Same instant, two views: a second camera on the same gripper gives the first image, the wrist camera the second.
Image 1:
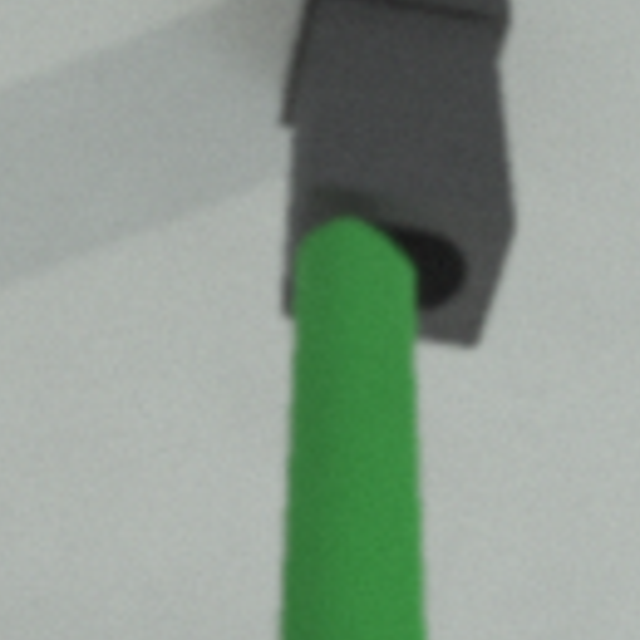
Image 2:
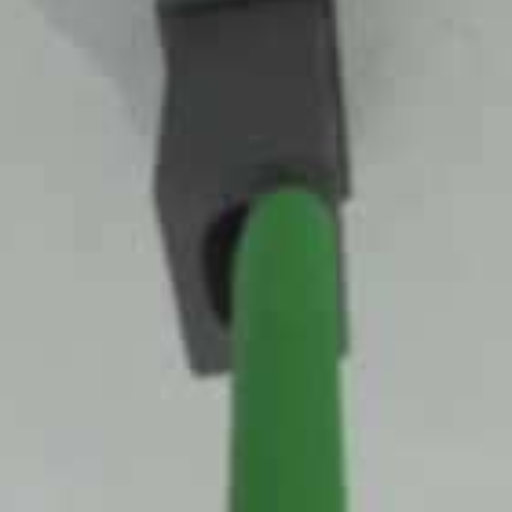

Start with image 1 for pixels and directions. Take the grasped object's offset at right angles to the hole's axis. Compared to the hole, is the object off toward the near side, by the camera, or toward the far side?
Toward the near side, 4.6 mm.

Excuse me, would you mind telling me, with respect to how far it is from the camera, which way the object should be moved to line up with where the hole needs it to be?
Farther from the camera

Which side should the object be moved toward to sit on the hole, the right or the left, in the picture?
right

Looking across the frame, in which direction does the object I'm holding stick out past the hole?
To the left.

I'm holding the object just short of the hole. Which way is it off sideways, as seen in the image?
Left.

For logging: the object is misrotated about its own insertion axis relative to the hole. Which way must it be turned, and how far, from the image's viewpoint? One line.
counterclockwise 26 degrees

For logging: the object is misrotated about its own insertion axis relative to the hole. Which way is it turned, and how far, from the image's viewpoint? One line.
clockwise 26 degrees
